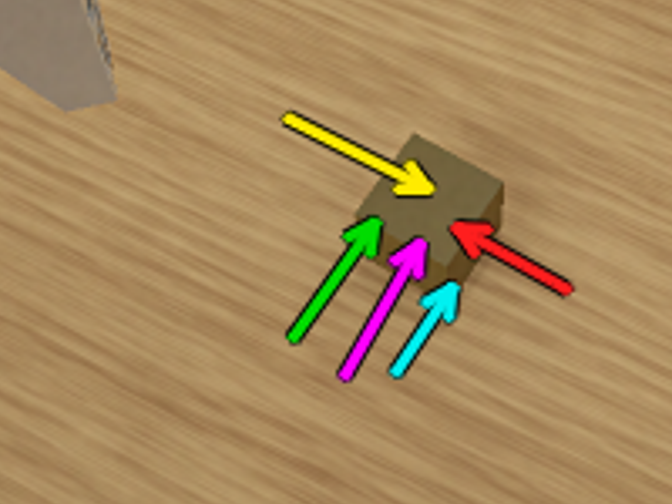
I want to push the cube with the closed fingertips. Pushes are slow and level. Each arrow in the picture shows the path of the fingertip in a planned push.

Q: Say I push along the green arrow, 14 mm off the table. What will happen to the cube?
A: It slides, and turns clockwise by about 30° (seen from above).

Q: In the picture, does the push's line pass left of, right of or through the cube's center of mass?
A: Left of it

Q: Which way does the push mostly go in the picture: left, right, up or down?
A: up

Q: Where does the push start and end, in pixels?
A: From [293, 337] to [375, 222]
